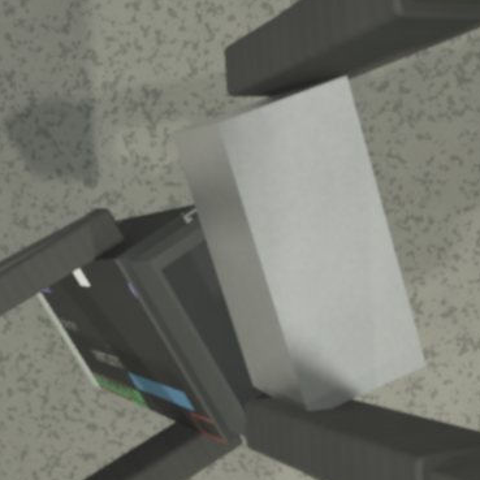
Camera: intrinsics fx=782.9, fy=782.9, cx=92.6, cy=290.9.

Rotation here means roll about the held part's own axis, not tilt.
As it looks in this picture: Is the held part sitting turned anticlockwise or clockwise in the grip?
Anticlockwise
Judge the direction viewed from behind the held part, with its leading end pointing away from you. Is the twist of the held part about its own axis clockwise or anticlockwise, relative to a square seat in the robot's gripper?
Anticlockwise
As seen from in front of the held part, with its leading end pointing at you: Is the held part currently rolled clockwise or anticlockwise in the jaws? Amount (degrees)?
Clockwise, 18°
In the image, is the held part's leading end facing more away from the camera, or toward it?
Away
